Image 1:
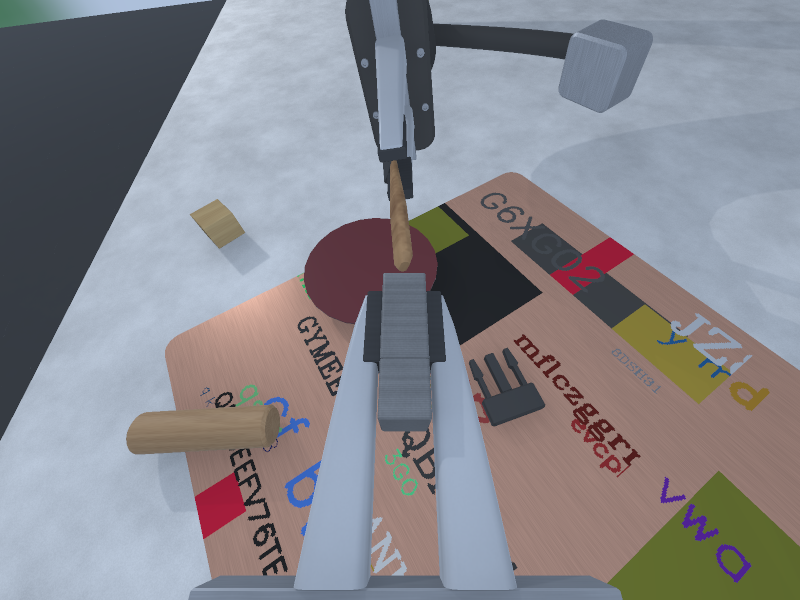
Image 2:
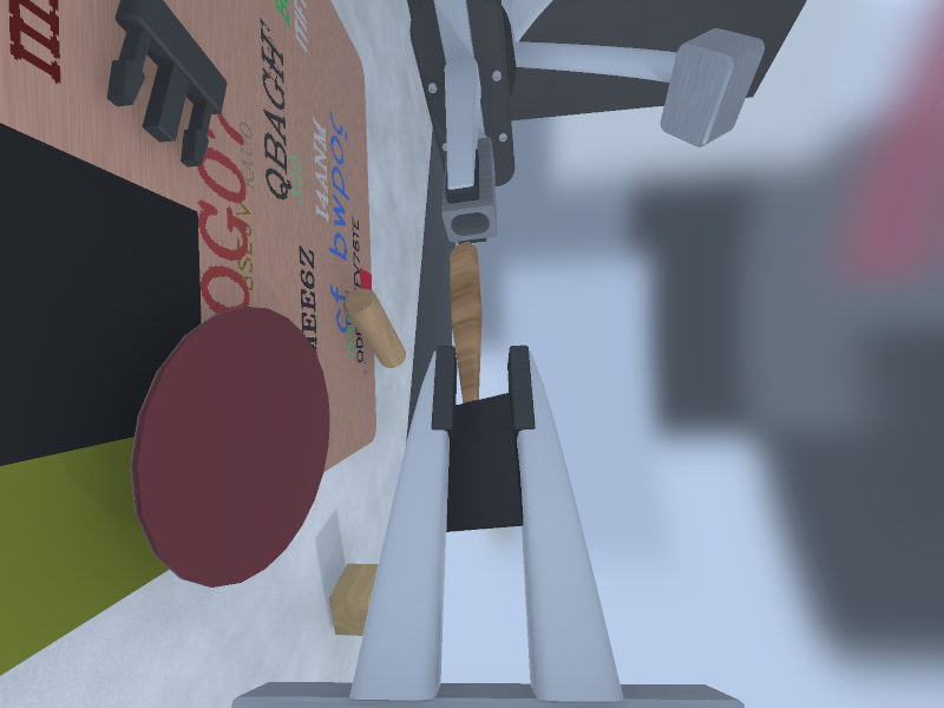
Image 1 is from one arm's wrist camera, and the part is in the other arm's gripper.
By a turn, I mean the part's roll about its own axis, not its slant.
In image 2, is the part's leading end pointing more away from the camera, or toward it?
Away

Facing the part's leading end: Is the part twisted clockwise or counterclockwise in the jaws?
Clockwise

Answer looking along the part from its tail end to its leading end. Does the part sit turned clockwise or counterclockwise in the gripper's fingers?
Counterclockwise
